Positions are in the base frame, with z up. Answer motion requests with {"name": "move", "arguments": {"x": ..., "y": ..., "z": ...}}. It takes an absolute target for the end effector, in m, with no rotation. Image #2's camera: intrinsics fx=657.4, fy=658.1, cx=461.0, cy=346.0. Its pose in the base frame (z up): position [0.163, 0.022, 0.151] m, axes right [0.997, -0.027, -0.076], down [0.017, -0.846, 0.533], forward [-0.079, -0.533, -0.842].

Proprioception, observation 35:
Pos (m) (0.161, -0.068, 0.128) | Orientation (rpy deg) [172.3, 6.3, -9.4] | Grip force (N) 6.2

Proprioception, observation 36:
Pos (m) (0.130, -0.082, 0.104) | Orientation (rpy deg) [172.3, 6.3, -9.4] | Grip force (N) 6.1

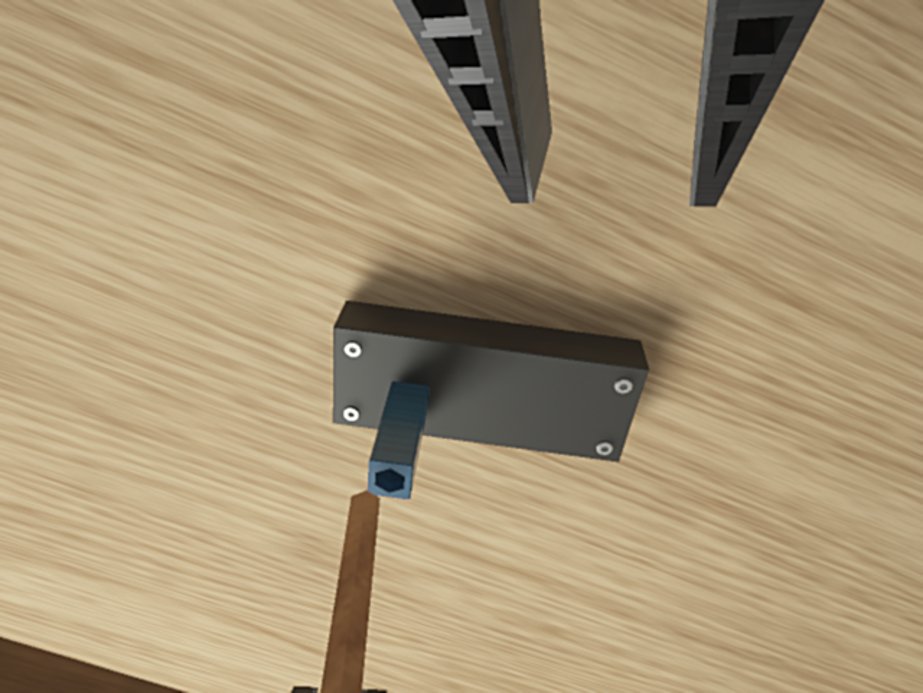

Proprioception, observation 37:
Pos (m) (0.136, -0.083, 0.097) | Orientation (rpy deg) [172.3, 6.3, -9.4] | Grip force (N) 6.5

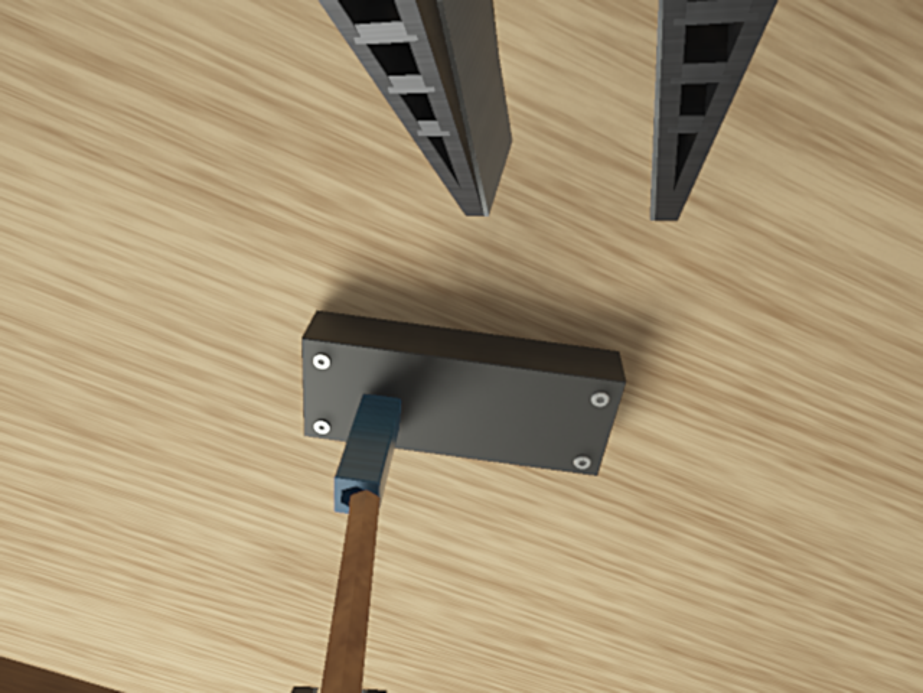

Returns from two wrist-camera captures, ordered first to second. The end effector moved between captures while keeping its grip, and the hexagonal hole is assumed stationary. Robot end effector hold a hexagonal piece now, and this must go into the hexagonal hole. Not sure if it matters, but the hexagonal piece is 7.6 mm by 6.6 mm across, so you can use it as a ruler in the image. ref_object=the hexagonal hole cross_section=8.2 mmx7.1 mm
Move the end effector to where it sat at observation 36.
{"name": "move", "arguments": {"x": 0.130, "y": -0.082, "z": 0.104}}
